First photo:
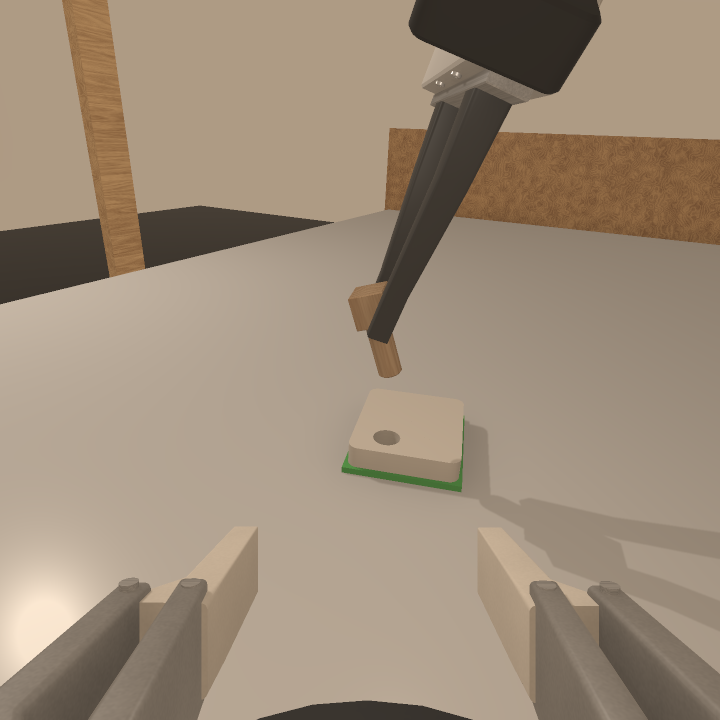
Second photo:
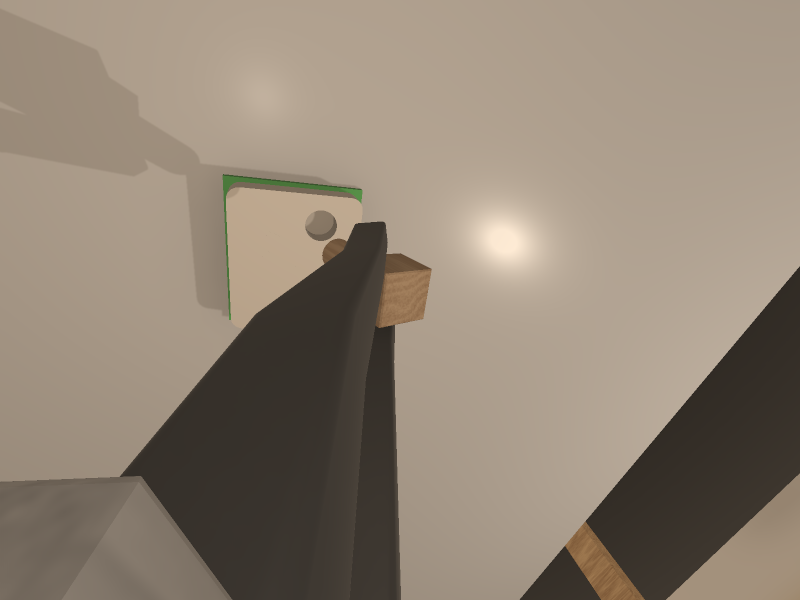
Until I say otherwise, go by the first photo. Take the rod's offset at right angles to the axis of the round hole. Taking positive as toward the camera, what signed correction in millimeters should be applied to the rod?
-1 mm
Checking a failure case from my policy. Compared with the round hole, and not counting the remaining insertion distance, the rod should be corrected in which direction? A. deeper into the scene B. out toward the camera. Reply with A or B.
A
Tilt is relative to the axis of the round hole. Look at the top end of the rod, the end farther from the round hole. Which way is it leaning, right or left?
Left
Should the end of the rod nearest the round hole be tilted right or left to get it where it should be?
left
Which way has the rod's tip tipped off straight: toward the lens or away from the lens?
Away from the lens, by 1.7°.
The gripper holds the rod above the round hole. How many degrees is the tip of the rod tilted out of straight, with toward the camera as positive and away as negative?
-1.7°
